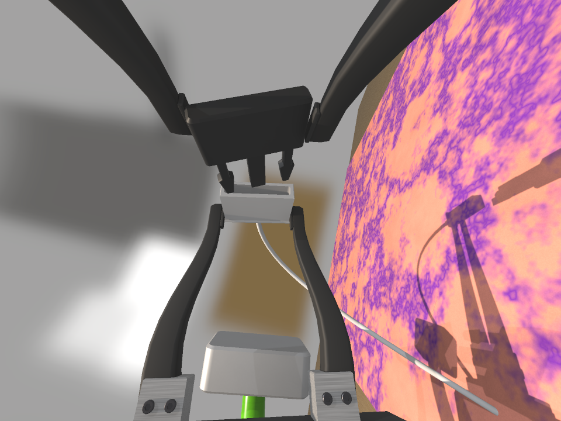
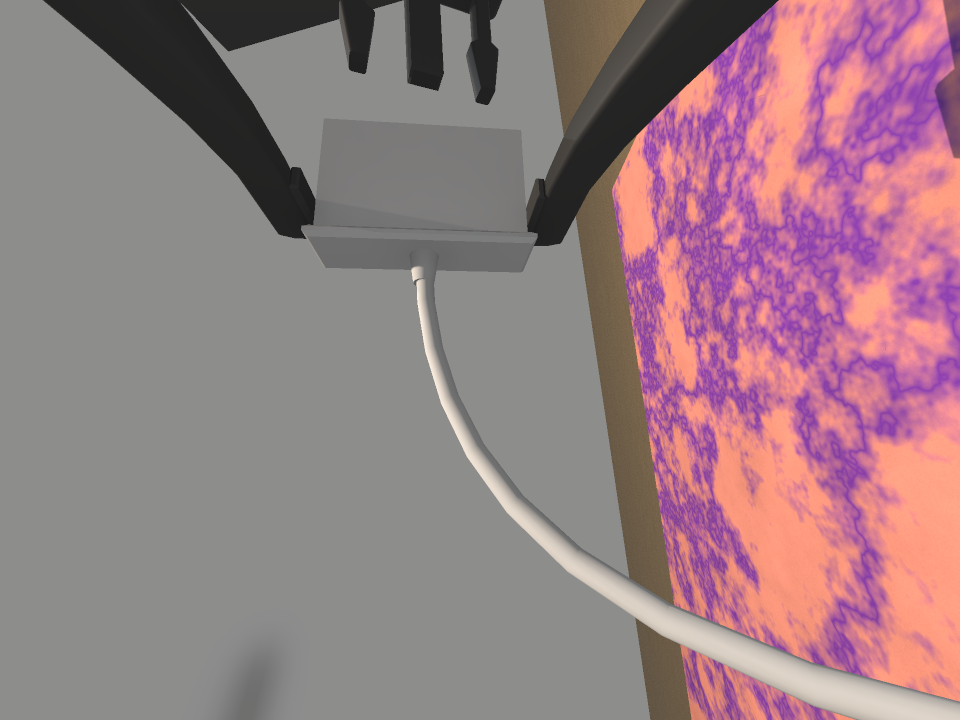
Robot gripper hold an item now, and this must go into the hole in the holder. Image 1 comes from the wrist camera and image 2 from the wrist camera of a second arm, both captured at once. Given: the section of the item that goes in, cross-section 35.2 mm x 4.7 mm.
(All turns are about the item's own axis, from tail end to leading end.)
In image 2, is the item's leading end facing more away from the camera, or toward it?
Toward
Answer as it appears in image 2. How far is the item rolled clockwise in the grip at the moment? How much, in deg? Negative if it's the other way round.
15
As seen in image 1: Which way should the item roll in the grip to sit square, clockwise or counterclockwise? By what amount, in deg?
Clockwise, 15°
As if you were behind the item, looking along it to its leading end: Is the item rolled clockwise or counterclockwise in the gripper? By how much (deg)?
Counterclockwise, 15°
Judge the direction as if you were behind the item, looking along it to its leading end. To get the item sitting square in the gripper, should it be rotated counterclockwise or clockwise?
Clockwise
